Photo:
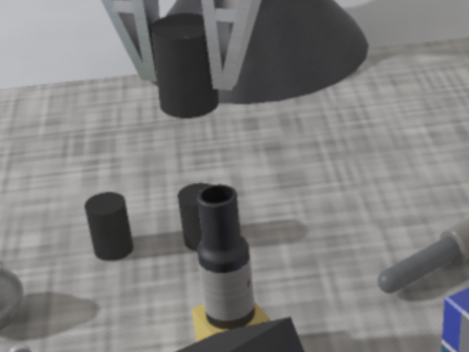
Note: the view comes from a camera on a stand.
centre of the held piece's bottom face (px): (189, 104)
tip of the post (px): (217, 194)
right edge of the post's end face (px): (236, 192)
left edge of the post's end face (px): (197, 196)
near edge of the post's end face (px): (218, 205)
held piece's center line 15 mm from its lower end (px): (184, 52)
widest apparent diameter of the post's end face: 40 px
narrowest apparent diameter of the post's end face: 22 px
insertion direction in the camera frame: [0.06, 0.81, 0.58]
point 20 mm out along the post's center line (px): (210, 134)
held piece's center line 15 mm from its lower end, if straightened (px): (182, 51)
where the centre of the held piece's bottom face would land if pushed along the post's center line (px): (203, 211)

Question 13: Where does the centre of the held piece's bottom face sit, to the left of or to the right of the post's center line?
left

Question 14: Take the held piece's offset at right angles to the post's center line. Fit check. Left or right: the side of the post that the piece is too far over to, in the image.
Left

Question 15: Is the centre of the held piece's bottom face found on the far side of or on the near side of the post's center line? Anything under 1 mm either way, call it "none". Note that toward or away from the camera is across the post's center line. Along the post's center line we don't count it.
near side

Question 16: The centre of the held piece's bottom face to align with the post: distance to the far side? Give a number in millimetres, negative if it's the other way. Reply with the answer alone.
8.0

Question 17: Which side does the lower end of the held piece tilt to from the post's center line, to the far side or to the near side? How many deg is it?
1° to the far side
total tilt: 2°
